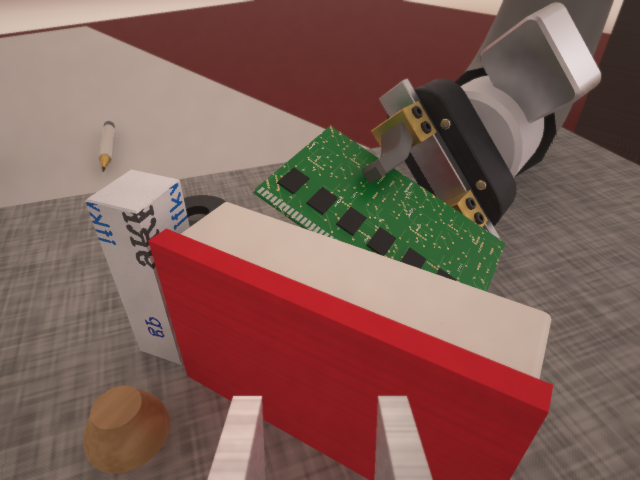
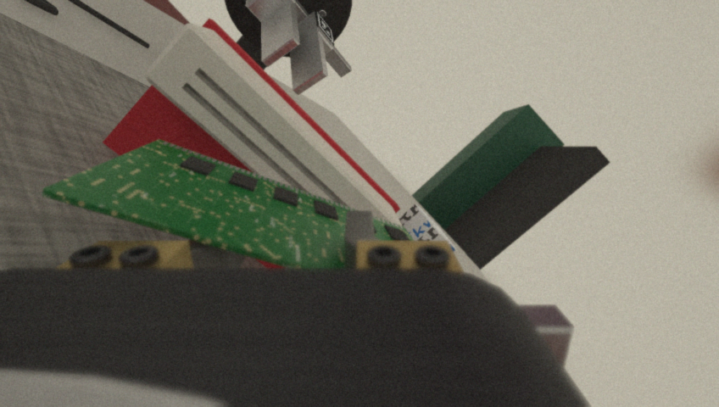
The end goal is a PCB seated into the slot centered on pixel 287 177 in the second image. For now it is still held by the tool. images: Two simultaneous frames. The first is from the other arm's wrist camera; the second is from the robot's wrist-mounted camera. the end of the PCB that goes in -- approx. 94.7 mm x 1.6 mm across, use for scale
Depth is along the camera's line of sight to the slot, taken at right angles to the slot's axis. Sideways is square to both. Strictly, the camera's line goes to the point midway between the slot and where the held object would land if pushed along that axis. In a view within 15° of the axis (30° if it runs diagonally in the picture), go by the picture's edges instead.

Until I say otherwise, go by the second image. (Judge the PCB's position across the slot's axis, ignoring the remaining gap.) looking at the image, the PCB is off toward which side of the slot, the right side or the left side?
the right side

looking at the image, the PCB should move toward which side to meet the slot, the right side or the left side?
the left side

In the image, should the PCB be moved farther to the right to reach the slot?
No

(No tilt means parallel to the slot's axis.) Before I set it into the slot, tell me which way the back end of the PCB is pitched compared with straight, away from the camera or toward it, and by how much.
Toward the camera by 3°

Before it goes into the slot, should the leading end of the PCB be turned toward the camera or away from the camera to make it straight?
toward

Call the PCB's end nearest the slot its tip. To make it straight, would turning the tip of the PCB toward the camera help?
Yes

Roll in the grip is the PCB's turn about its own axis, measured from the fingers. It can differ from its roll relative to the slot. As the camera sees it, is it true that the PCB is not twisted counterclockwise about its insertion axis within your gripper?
Yes

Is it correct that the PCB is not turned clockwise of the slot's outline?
Yes

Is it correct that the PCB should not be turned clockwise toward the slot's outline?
No

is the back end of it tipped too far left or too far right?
right

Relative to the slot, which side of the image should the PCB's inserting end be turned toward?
Right

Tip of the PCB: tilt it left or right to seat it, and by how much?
Right by 2°

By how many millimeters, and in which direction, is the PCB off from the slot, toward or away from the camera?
1.2 mm away from the camera

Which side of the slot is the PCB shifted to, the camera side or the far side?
The far side, 1.2 mm.
